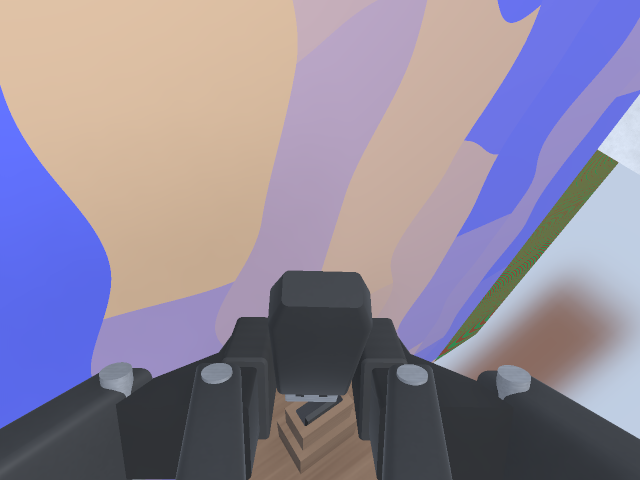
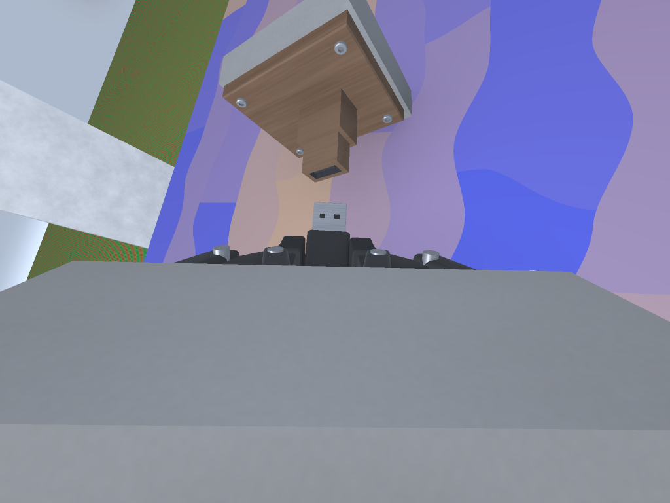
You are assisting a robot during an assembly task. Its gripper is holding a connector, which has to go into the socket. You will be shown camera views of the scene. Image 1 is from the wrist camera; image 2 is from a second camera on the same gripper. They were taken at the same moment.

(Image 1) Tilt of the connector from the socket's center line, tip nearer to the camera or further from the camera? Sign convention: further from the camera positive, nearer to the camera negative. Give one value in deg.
5
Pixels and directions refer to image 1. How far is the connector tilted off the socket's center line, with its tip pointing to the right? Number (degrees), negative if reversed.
-1
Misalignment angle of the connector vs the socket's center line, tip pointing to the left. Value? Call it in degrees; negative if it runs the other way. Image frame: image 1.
1
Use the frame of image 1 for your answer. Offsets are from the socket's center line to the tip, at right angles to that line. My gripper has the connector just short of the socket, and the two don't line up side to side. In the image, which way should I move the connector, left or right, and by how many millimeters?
Right, 2 mm
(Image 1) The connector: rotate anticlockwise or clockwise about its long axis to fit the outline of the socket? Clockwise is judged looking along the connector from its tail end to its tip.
Anticlockwise
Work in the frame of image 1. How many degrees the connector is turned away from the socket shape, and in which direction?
34° clockwise
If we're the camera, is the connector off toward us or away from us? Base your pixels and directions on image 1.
toward us
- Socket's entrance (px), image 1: (319, 405)
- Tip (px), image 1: (310, 392)
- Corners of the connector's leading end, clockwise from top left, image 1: (286, 381), (335, 382), (336, 402), (285, 401)
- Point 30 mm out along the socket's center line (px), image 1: (324, 360)
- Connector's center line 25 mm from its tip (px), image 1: (314, 357)
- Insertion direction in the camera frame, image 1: [-0.02, 0.64, 0.77]
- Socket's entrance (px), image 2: (325, 172)
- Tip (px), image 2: (330, 205)
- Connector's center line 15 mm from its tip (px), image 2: (328, 242)
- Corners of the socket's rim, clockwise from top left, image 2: (308, 173), (335, 165), (342, 171), (316, 179)
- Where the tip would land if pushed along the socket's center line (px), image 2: (331, 170)
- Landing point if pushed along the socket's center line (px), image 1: (309, 411)
